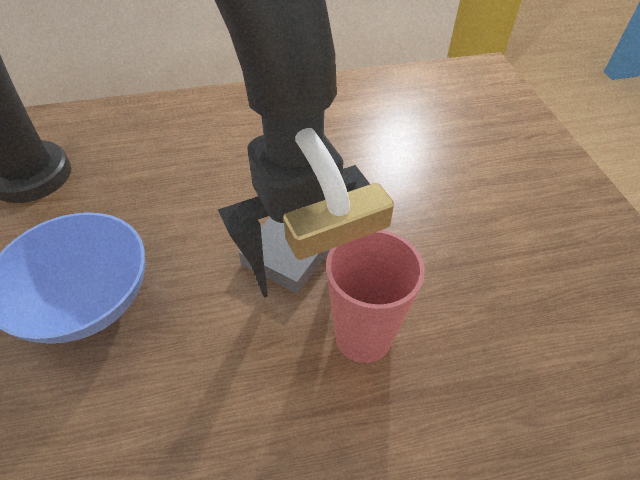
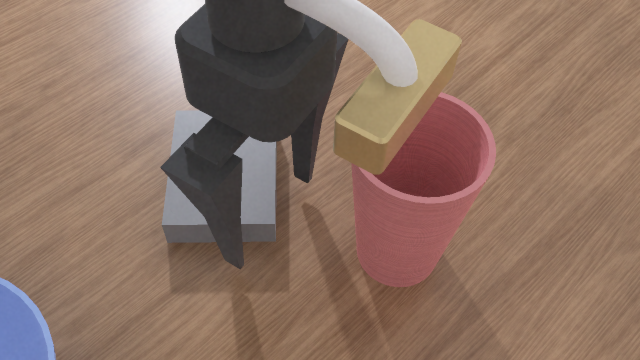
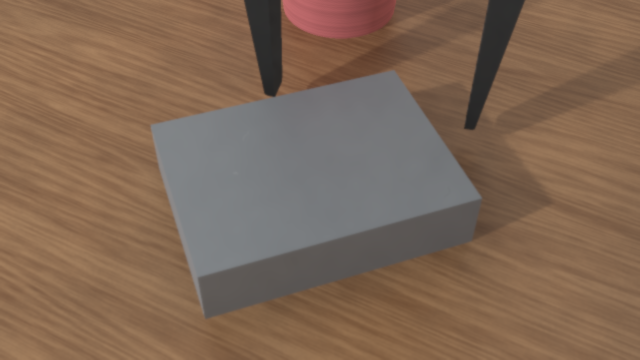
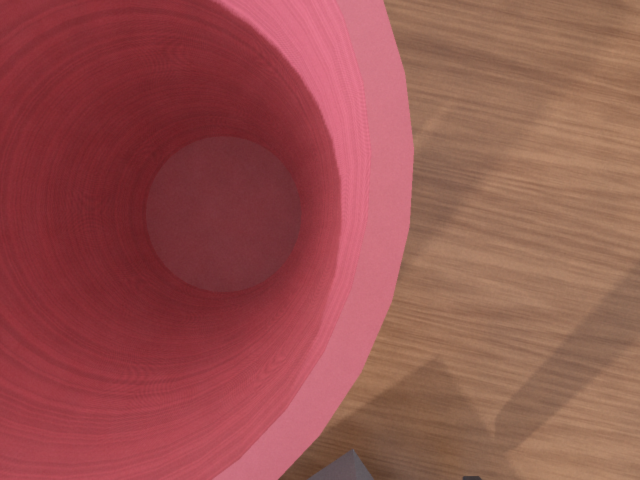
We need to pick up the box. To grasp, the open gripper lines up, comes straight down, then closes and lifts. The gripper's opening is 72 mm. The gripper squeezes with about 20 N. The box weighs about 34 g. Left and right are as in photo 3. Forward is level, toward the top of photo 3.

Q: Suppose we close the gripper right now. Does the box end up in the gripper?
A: No.
